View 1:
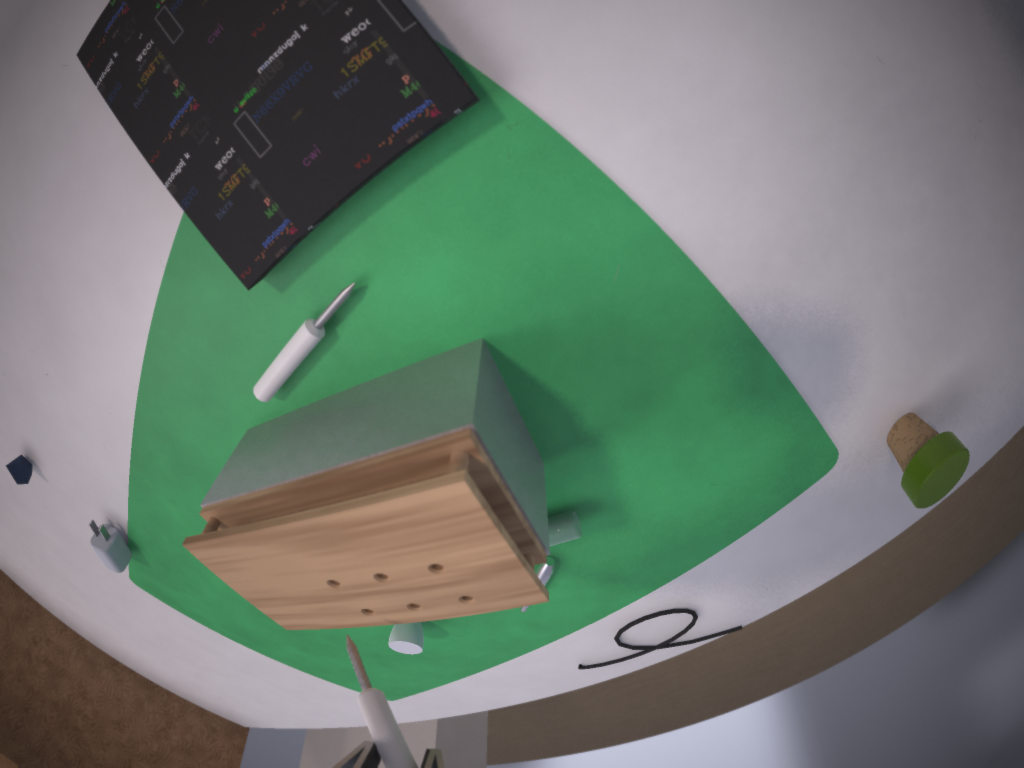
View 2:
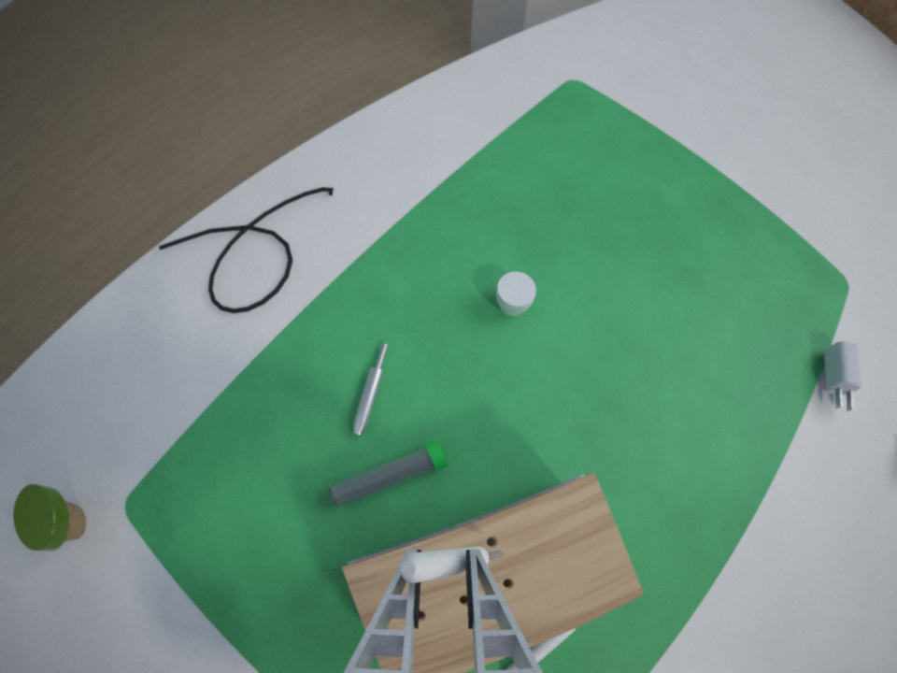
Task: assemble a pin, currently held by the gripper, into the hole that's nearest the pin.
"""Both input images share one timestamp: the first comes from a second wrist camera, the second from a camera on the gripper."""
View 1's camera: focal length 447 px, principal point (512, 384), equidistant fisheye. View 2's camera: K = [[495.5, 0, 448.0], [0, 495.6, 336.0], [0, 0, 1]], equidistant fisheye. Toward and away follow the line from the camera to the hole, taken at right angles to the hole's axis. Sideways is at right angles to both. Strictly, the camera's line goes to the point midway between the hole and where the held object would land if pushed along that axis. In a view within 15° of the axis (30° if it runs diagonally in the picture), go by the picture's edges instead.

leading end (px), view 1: (347, 634)
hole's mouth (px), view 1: (368, 612)
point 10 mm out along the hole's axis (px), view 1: (363, 635)
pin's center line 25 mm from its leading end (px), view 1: (370, 695)
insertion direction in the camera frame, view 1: [0.00, -0.55, 0.83]
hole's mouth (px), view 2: (491, 541)
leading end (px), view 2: (504, 553)
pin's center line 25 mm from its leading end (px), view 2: (477, 558)
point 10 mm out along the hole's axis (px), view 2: (493, 542)
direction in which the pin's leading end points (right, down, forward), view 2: [0.48, 0.32, 0.82]
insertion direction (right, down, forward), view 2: [-0.01, 0.37, 0.93]
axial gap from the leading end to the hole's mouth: 1.25 cm
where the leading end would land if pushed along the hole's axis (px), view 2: (500, 551)
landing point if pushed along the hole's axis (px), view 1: (354, 605)

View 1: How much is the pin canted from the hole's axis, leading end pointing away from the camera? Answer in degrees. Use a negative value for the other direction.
+12

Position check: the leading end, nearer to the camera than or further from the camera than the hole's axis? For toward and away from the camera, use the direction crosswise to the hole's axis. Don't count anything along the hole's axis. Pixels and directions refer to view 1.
nearer

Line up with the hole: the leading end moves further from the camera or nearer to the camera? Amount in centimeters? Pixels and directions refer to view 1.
0.27 cm further

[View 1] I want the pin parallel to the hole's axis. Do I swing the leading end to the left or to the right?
right

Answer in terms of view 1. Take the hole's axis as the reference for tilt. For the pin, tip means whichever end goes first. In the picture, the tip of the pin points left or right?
left
